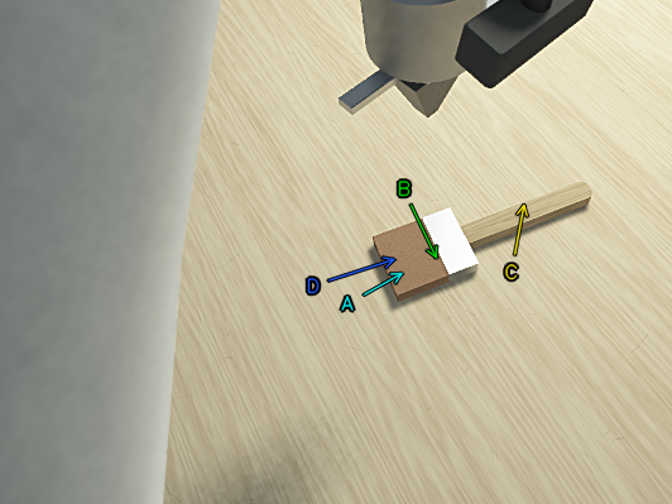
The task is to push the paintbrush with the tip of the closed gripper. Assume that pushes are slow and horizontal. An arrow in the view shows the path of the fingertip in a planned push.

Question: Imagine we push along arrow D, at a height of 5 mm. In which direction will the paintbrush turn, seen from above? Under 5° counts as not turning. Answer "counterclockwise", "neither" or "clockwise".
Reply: neither

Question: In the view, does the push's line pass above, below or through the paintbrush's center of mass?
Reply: Through it

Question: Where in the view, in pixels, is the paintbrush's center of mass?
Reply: (464, 238)

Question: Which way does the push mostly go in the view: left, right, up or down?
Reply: right

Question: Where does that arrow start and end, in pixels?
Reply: From (328, 280) to (394, 259)
